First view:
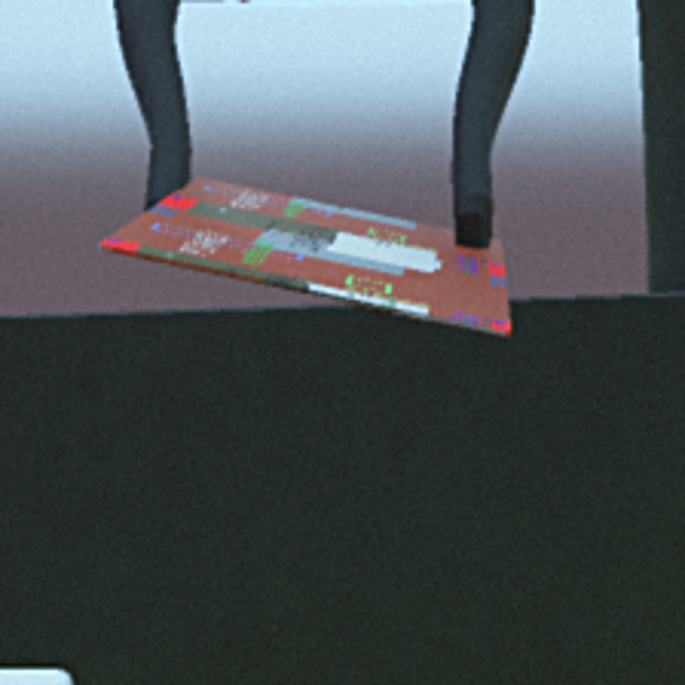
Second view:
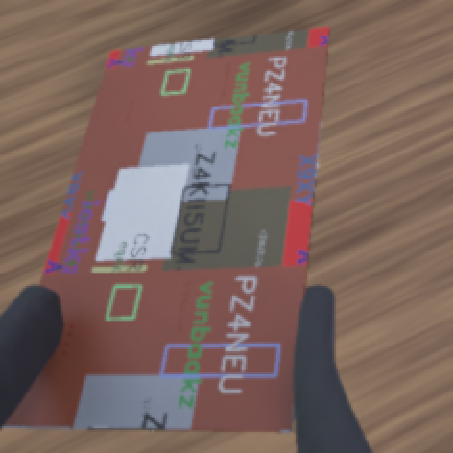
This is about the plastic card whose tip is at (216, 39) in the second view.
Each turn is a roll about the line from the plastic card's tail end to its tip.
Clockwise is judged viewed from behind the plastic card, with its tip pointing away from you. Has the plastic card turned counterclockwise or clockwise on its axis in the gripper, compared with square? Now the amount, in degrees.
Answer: 12° counterclockwise
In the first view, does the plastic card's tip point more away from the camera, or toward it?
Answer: Toward
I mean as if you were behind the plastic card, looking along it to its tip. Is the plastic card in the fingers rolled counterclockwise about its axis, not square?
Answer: Yes
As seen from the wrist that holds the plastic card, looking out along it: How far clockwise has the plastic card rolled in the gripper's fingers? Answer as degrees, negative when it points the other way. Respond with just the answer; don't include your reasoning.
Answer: -12
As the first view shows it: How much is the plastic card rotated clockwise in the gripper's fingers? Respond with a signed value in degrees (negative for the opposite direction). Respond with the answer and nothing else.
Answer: 12
